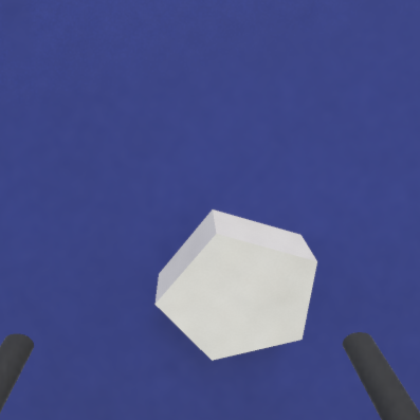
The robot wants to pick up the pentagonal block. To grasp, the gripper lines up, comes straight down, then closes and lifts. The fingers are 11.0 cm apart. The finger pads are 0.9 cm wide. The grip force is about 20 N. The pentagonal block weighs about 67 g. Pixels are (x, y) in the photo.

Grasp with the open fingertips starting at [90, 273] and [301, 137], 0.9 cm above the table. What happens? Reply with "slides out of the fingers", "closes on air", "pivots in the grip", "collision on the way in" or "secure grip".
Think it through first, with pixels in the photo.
Way in: clear.
Between the pads: nothing. They close 0.5 cm to the side of it.
Answer: closes on air
